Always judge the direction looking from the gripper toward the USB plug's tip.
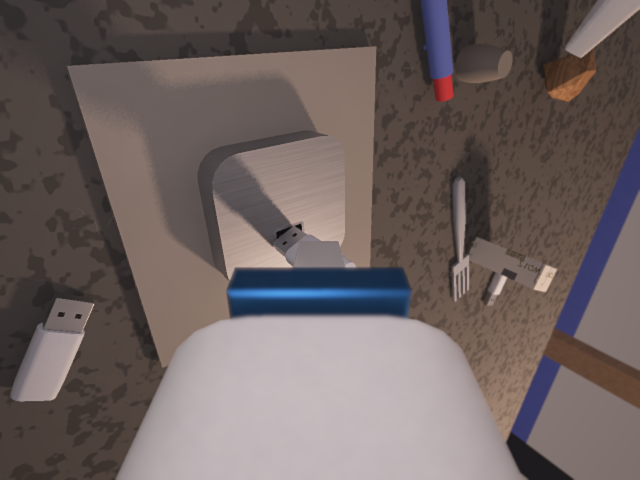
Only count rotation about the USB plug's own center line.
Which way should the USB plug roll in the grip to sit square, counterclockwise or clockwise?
Clockwise

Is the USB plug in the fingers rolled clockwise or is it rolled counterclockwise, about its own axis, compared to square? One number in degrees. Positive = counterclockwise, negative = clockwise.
+25.7
